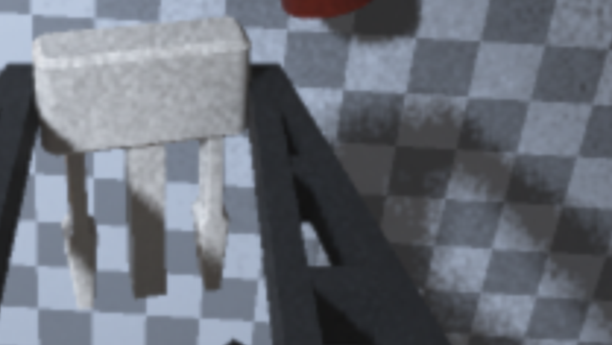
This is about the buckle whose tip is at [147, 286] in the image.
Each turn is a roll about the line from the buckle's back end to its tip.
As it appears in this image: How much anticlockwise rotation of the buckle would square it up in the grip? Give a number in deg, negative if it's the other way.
-11

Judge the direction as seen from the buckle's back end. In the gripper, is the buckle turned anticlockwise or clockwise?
anticlockwise
